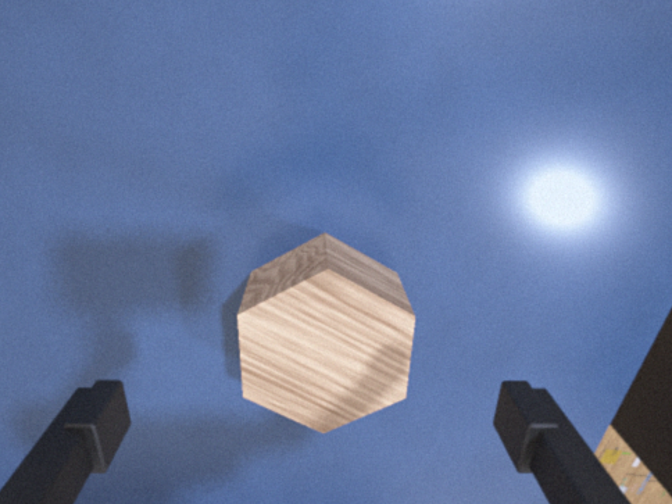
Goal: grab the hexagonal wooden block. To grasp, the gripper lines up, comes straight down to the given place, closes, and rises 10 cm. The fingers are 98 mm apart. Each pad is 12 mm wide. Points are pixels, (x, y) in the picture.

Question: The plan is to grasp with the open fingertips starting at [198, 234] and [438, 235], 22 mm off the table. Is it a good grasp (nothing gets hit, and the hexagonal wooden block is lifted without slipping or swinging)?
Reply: No
